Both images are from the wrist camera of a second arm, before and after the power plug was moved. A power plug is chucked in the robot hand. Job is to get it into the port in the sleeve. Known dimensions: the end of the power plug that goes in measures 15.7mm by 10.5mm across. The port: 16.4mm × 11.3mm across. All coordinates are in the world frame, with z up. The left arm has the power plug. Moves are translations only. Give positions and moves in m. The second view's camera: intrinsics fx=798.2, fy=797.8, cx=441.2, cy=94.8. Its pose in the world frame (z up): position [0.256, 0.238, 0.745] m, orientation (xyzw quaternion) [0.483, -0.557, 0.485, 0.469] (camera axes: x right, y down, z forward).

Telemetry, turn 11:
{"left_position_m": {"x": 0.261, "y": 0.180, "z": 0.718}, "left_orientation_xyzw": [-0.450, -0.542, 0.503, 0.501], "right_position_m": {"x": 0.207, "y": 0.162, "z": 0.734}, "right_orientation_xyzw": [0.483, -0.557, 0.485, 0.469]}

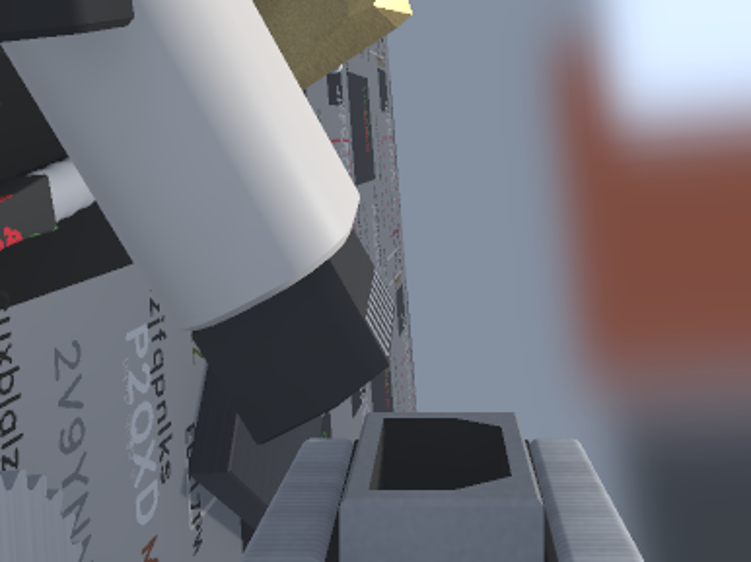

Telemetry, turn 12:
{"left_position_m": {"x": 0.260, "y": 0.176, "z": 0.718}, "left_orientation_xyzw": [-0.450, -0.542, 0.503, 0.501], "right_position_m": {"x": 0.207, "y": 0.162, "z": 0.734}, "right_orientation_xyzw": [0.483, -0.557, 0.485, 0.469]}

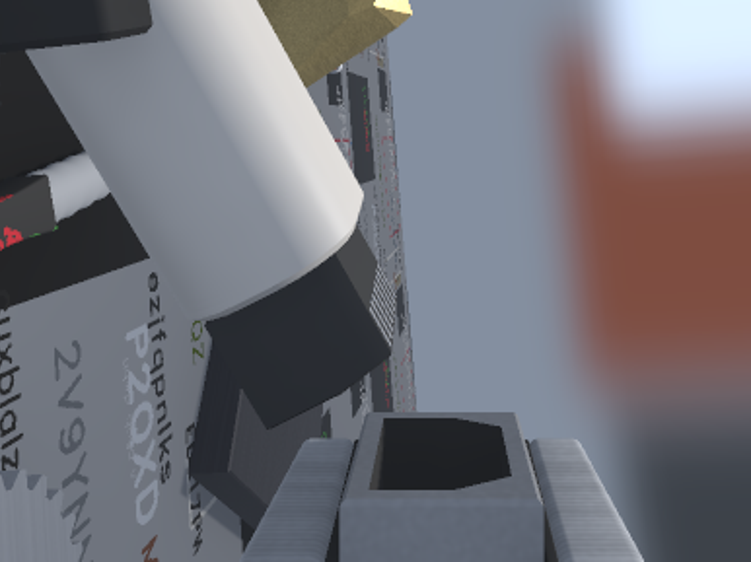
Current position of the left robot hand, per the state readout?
{"x": 0.260, "y": 0.176, "z": 0.718}
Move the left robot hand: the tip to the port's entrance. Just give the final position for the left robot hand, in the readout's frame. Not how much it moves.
{"x": 0.250, "y": 0.173, "z": 0.725}
